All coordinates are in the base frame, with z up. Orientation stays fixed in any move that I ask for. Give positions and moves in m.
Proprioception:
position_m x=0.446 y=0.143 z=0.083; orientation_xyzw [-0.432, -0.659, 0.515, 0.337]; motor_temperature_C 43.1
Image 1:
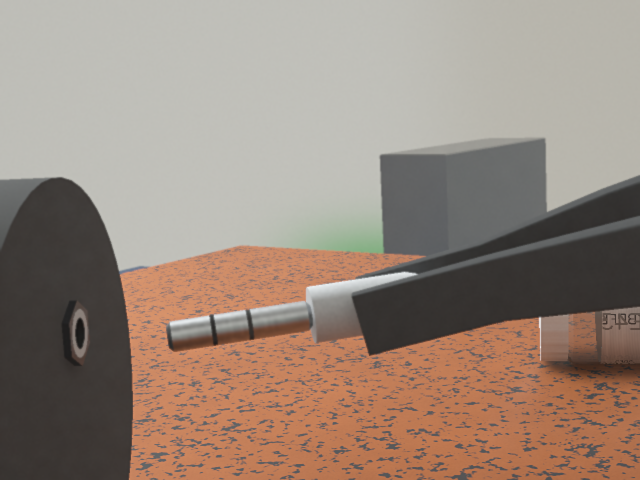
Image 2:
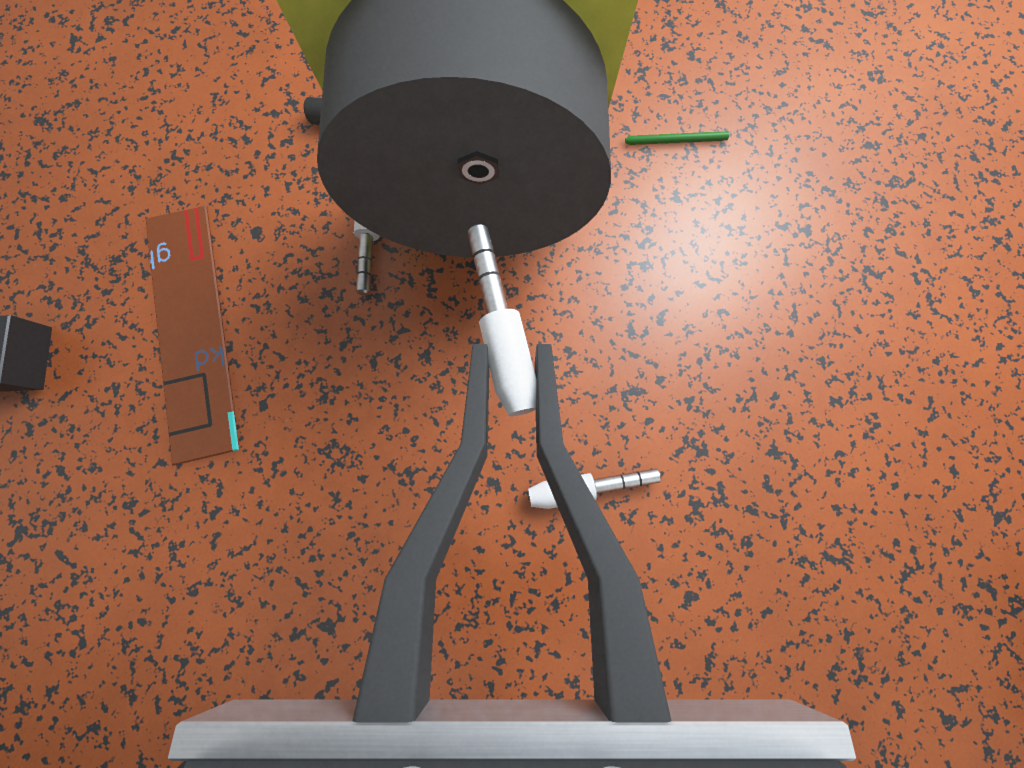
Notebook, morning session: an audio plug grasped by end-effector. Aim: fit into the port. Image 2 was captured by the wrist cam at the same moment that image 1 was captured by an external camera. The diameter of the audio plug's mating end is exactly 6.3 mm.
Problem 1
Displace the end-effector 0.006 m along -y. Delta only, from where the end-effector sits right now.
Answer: x=0.000 y=-0.006 z=0.000
